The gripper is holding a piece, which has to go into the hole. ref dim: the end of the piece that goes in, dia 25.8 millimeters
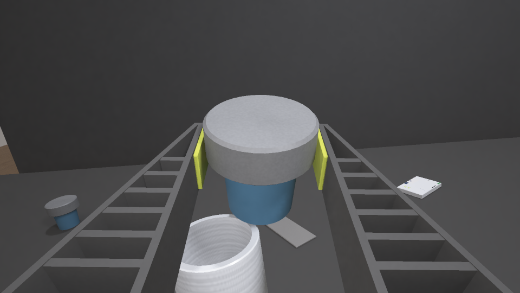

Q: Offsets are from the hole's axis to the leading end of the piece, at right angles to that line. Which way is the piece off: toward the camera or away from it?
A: Away from the camera, 12.7 mm.

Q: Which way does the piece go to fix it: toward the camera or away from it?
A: Toward the camera, 12.7 mm.

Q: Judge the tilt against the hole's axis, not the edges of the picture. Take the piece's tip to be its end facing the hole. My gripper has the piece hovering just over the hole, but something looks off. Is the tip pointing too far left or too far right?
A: Too far left.

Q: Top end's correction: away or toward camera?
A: away

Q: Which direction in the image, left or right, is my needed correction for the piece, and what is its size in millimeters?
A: Left, 18.7 mm

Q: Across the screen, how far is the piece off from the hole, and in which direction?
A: 18.7 mm to the right
